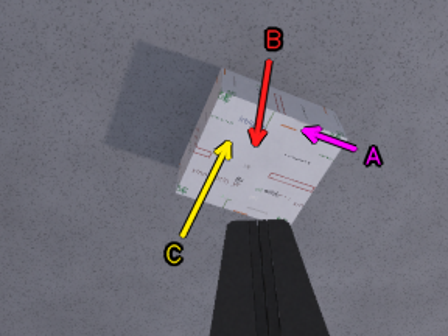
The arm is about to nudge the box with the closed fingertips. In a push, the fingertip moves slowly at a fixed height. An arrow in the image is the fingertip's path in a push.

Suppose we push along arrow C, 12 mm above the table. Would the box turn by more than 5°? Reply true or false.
true
